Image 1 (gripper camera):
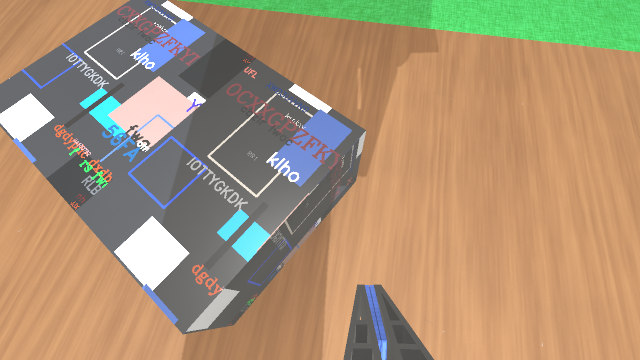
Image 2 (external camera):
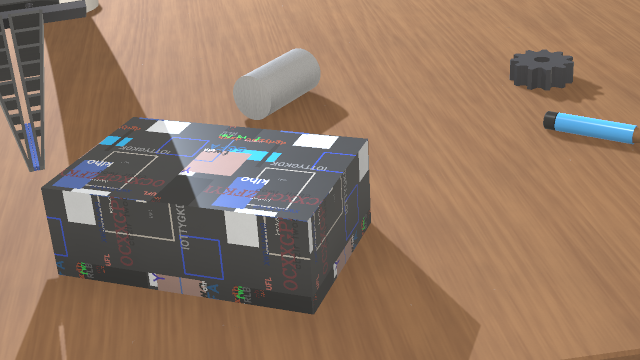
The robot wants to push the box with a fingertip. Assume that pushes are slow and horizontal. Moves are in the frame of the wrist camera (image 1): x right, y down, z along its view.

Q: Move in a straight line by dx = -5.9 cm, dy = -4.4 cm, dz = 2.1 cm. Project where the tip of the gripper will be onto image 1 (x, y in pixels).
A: (245, 190)

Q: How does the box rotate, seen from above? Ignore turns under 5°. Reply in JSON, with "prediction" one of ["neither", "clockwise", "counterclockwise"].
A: {"prediction": "neither"}

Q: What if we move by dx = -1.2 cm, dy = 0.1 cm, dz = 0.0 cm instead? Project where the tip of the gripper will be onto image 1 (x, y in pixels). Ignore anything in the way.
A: (341, 298)

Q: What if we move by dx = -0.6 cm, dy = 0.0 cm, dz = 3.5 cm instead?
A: (346, 270)

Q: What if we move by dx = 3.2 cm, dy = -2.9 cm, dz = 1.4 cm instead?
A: (430, 222)

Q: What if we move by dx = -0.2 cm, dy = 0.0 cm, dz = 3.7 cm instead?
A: (353, 268)

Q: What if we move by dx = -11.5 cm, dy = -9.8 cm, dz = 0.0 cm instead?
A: (103, 68)

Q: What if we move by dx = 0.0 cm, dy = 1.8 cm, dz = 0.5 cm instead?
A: (366, 330)

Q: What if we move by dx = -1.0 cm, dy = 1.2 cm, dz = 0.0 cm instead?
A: (345, 322)
